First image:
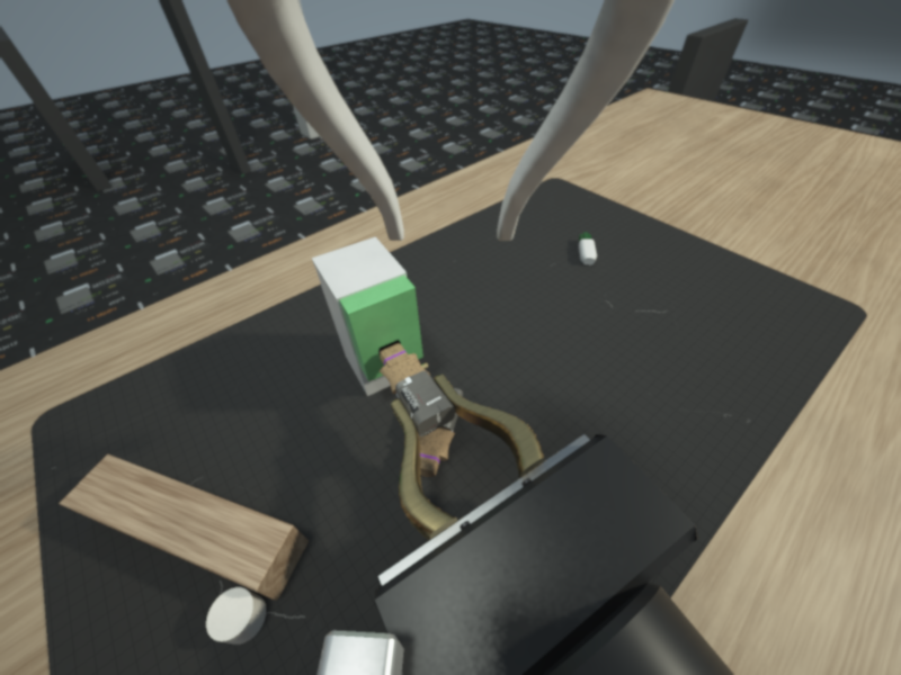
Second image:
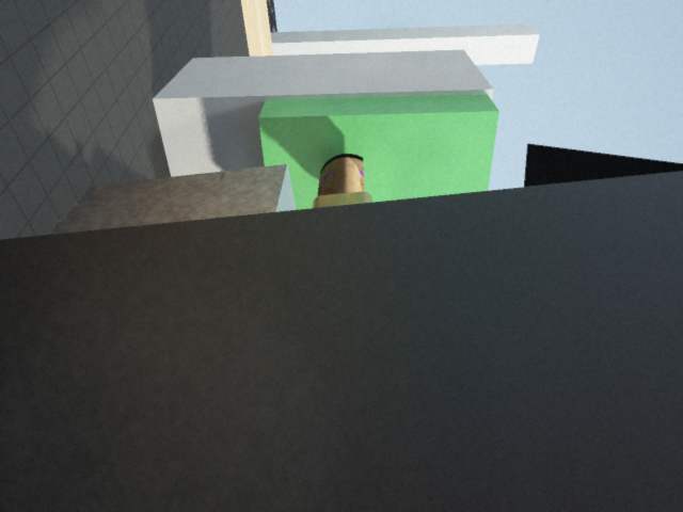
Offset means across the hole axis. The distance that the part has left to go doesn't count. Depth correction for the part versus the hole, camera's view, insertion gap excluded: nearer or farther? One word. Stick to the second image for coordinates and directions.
farther

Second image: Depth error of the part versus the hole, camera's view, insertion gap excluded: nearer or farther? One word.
nearer

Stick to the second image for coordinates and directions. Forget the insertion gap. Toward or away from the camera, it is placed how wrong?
Too much toward the camera
